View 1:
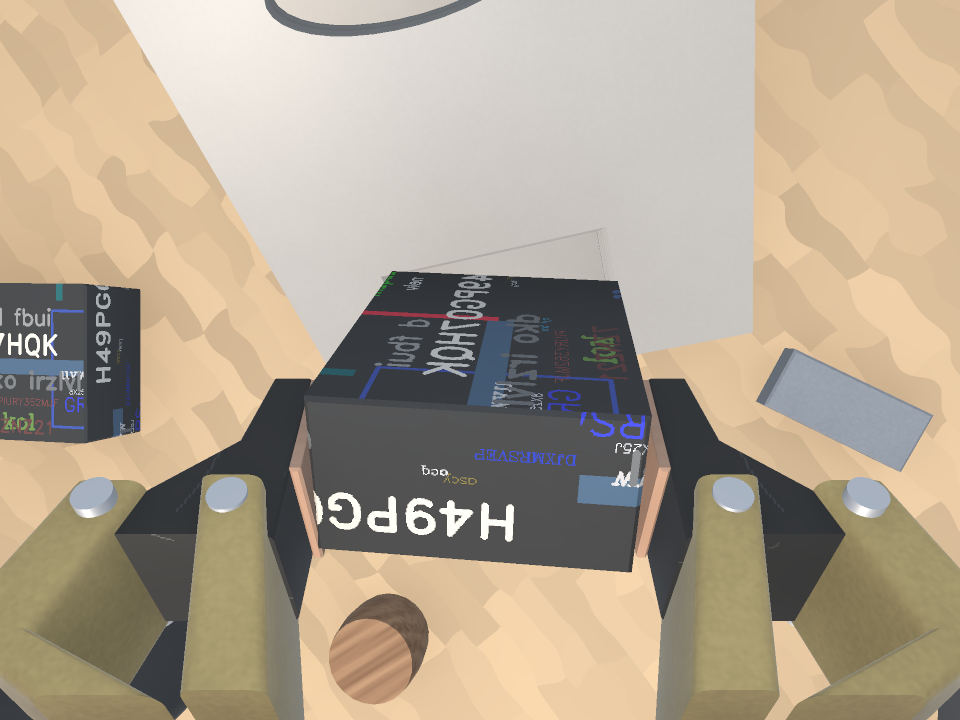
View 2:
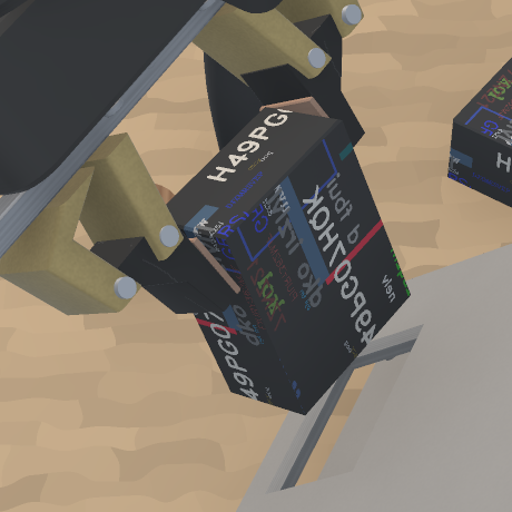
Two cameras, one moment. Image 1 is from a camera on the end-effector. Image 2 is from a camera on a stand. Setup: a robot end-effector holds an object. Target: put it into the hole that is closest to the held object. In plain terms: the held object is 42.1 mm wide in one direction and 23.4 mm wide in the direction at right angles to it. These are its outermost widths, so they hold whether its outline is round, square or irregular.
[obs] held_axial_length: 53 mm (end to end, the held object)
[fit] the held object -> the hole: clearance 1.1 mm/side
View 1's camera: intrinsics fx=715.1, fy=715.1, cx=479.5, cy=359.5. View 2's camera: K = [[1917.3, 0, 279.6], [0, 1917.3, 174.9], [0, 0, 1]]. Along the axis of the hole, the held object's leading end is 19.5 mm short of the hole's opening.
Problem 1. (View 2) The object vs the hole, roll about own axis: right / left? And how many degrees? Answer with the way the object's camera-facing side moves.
14.7° left
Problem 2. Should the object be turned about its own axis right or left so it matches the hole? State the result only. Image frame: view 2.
Right
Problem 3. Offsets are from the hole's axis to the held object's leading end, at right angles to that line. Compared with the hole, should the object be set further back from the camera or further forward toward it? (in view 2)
Further back
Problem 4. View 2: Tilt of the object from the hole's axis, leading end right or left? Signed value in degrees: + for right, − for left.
-14.7
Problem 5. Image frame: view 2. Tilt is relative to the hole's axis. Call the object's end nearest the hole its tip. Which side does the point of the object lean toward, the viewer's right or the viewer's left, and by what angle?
The viewer's left, 14.7°
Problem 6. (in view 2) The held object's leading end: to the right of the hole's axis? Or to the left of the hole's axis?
Right
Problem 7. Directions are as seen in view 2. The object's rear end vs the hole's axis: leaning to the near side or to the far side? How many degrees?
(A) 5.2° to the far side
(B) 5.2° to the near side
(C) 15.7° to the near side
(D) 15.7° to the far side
C
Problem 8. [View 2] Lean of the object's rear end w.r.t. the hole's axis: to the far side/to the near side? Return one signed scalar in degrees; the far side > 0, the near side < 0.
-15.7
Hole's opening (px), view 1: (506, 305)
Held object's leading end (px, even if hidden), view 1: (501, 333)
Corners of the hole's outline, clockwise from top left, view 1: (392, 281), (598, 236), (613, 326), (429, 363)
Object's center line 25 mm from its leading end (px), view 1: (491, 390)
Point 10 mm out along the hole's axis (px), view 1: (508, 335)
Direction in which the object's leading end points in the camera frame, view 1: [0.10, -0.41, 0.91]
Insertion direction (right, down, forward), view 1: [-0.01, -0.70, 0.71]
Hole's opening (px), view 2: (345, 408)
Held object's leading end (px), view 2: (322, 345)
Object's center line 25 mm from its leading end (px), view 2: (287, 264)
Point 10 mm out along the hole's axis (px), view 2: (319, 380)
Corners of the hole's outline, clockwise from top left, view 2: (341, 355), (415, 331), (349, 466), (273, 486)
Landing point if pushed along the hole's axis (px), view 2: (373, 401)
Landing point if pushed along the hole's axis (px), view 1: (498, 271)
